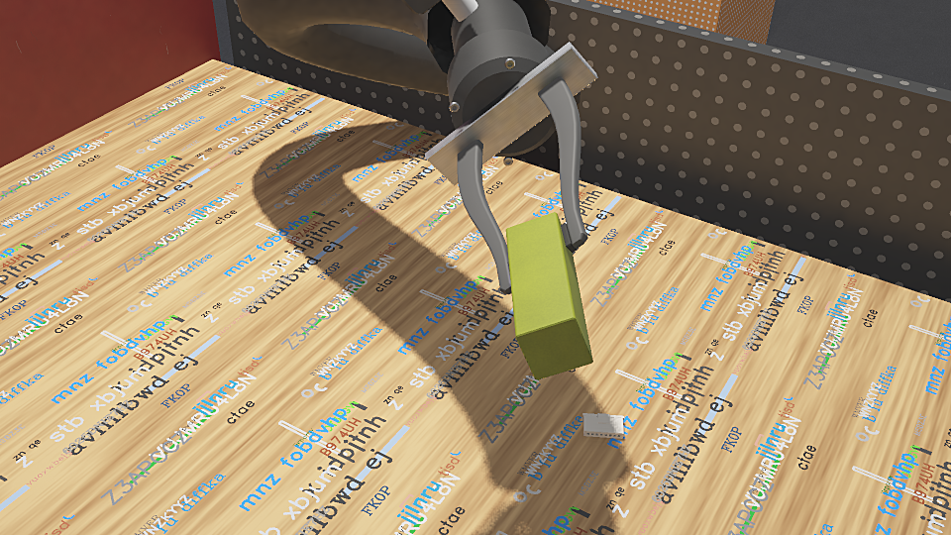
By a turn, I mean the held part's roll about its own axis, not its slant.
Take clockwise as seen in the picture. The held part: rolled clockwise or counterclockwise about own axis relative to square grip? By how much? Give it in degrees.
Clockwise, 18.7 degrees
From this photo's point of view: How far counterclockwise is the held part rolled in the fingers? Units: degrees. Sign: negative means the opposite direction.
-18.7
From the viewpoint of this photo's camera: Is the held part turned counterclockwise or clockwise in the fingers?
Clockwise
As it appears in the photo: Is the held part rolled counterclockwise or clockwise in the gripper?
Clockwise
